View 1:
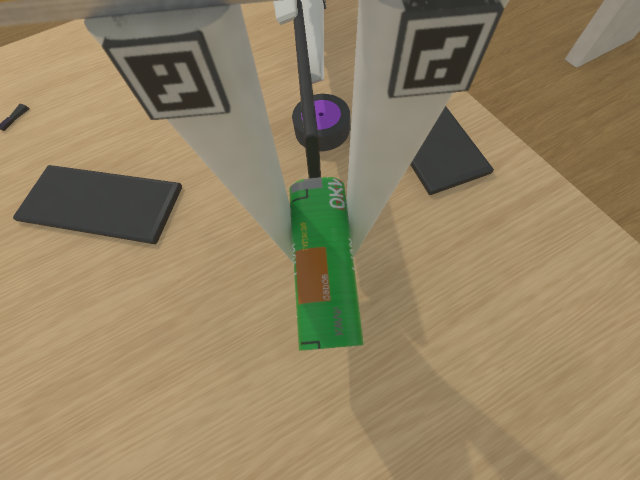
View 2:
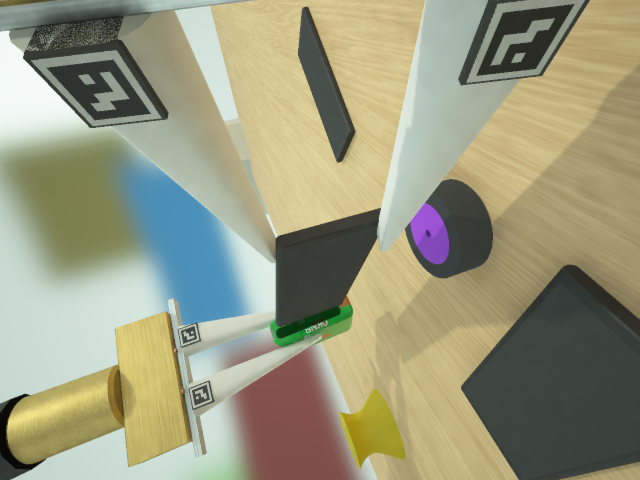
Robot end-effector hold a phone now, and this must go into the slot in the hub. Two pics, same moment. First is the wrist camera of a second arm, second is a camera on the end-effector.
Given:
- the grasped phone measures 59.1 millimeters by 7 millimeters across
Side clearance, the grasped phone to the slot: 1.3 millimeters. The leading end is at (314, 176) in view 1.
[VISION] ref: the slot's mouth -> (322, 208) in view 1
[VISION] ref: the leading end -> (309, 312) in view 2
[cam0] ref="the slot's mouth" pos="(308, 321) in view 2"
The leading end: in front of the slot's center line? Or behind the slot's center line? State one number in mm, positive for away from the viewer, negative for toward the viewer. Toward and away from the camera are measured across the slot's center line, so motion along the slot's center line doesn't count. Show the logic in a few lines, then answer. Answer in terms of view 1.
View 1: leading end at (314, 176), slot at (322, 208)
View 2: leading end at (309, 312), slot at (308, 321)
Let g be the gap along the axis, d the offset away from view 1's camera, and s the offset to the right in view 1
s ≈ -2.4 mm
In view 1 it looks 18.0 mm out along the axis: 0.91 g - 0.41 d = 18.0
In view 2 it looks 4.5 mm across the axis (right is positive): 0.99 d - 0.11 s = 4.5
Solving: g = 21.7 mm, d = 4.3 mm
Answer: 4.3

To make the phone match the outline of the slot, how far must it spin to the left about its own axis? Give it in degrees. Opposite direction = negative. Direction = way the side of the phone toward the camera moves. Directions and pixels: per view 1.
0

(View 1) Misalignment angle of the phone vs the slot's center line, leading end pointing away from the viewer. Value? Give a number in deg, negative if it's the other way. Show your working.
Leading end at (314, 176)
50 mm back along its center line: (308, 116)
If it were straight, that would be at (308, 103)
The difference has a component of 11.4 px away from the viewer
At about 1.13 px/mm, that's 11.4 / 1.13 = 10.1 mm
Its back end leans asin(10.1 / 50) = 12° that way, so its leading end points toward the viewer
Answer: -12

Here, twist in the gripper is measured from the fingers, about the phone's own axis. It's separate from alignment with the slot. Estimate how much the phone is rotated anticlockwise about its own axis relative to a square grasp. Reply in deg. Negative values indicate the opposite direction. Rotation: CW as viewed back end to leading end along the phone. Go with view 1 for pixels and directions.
17

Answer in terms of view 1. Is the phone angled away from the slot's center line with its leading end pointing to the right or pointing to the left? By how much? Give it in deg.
right, 1°

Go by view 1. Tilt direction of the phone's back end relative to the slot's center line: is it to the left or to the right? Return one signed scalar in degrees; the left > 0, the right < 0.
1
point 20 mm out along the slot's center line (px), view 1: (319, 174)
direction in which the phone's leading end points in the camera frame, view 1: [0.09, 0.86, -0.50]
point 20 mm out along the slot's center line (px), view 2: (306, 317)
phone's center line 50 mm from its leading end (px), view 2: (316, 290)
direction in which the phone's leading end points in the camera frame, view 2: [-0.12, 0.50, 0.86]
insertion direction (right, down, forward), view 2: [0.07, 0.43, 0.90]
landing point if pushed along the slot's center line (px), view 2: (312, 317)
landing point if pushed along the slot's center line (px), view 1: (318, 212)

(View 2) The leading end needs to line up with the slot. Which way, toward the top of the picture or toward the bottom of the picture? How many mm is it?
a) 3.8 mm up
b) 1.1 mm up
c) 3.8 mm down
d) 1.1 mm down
c
